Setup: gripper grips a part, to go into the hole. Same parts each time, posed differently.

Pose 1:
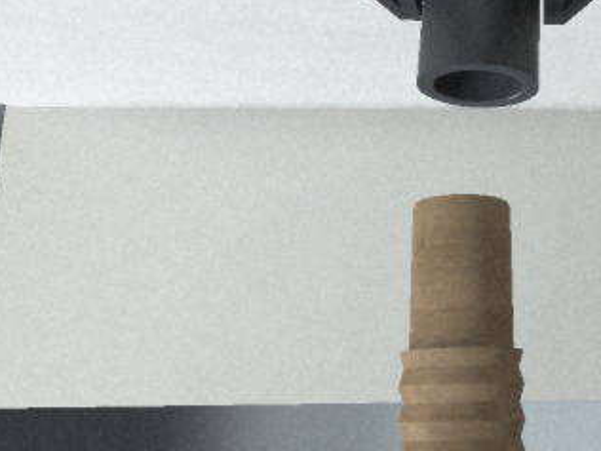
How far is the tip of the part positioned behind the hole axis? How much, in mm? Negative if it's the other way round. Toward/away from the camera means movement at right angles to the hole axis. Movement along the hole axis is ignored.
-6.0

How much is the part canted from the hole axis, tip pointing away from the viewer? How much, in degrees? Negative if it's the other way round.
0

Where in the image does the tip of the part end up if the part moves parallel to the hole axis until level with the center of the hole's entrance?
[468, 74]

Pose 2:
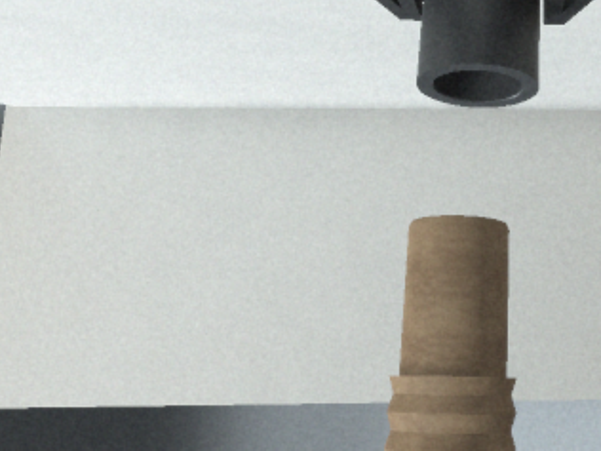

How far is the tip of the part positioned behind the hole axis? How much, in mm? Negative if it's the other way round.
-8.2

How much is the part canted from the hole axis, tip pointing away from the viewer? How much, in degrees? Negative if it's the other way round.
-2

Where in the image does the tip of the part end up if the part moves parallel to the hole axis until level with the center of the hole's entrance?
[467, 69]

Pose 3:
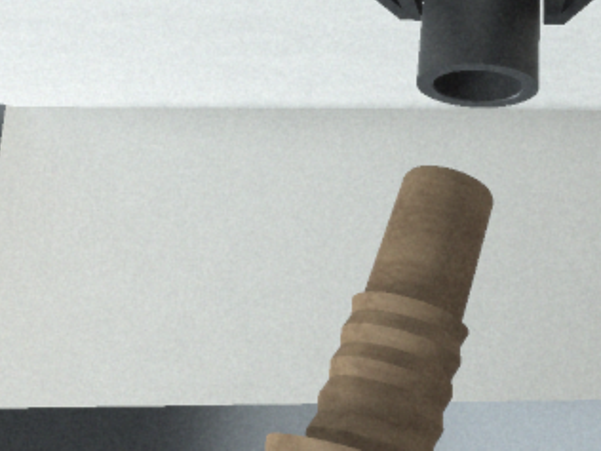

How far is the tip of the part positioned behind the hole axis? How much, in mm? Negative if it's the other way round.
-1.5

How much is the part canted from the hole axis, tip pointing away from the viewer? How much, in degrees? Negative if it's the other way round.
11

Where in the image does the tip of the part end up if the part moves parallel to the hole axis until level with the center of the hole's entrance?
[455, 83]

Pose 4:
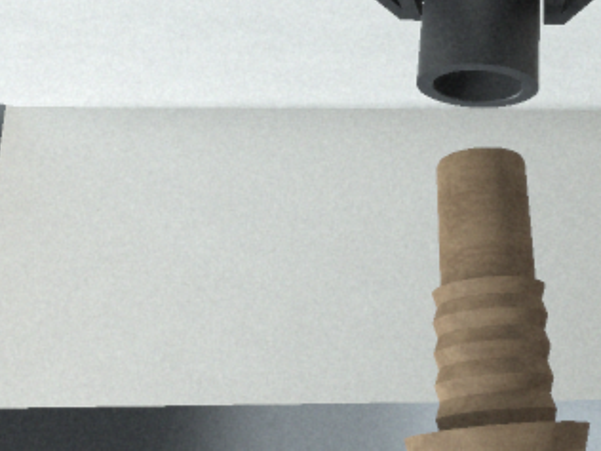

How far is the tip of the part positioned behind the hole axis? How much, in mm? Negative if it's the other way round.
3.4

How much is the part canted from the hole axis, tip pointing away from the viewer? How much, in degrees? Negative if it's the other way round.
5

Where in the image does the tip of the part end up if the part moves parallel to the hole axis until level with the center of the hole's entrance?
[483, 94]

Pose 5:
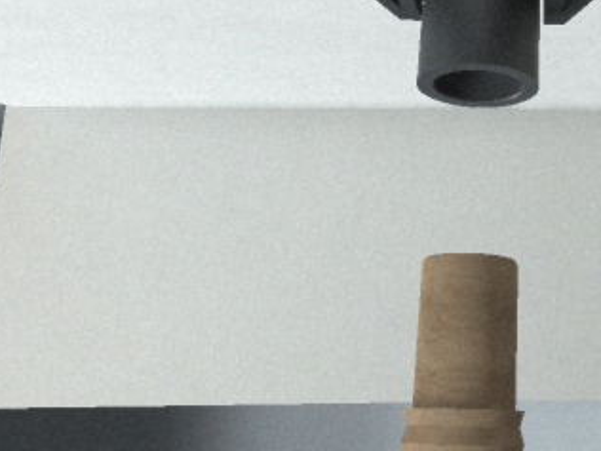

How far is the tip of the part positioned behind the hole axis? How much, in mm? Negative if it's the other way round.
0.0

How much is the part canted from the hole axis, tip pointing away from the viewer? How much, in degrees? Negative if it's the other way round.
0

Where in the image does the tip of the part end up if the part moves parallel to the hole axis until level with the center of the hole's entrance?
[477, 87]

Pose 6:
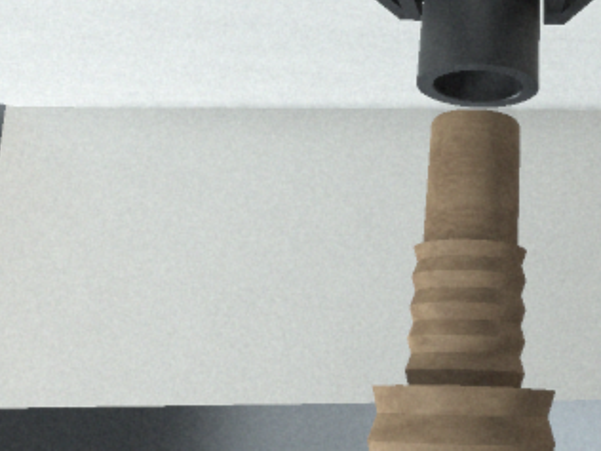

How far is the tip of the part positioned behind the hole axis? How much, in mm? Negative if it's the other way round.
-0.1

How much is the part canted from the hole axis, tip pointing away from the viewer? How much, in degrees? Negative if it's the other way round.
0

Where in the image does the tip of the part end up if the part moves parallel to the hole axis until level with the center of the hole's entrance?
[477, 86]

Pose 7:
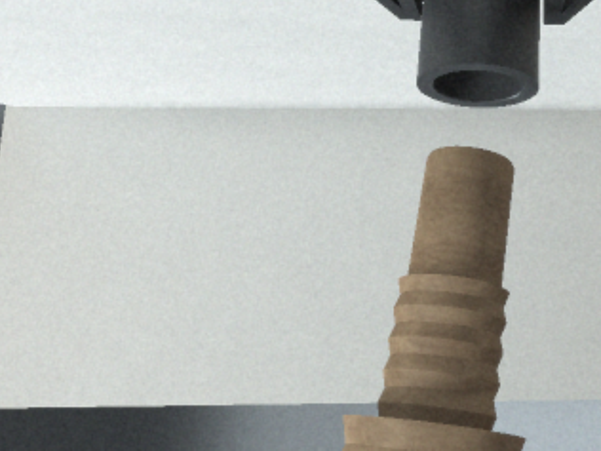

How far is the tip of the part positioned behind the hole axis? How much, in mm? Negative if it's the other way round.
4.4

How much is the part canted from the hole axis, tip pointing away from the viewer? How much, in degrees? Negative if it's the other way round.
3

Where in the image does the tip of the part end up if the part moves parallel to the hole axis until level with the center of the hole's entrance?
[474, 95]

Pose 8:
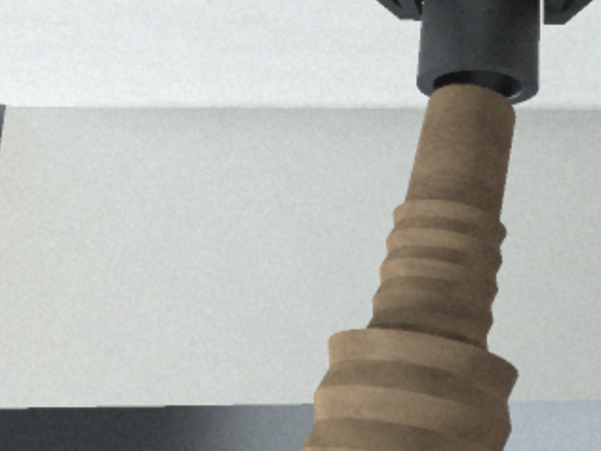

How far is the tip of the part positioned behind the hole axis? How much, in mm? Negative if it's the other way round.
-1.5

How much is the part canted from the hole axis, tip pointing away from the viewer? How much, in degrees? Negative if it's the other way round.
10

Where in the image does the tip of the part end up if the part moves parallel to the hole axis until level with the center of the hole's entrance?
[473, 83]
